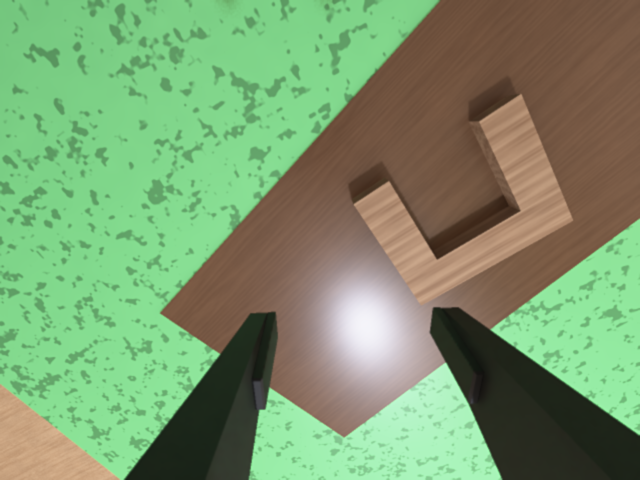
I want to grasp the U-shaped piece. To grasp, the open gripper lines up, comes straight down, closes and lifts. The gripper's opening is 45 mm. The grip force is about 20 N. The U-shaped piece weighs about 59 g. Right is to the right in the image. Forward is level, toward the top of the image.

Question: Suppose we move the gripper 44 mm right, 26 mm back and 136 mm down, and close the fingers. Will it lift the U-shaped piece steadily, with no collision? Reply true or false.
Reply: false
